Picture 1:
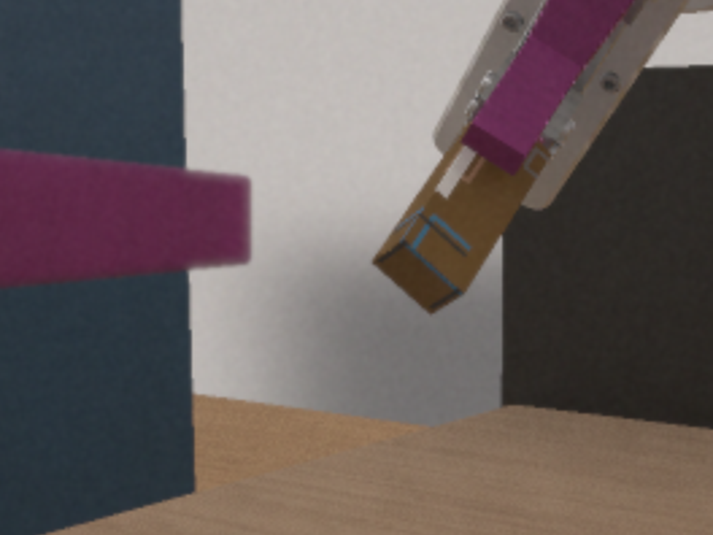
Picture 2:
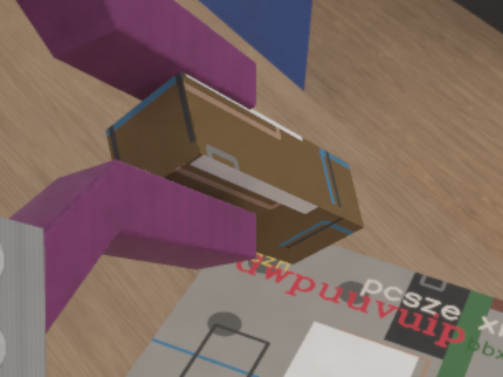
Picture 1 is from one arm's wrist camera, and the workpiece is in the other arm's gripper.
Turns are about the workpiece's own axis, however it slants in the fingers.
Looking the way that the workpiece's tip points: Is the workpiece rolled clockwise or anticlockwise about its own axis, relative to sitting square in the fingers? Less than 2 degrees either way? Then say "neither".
Anticlockwise
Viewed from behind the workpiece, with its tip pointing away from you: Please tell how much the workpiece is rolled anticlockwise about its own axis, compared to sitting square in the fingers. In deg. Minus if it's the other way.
16
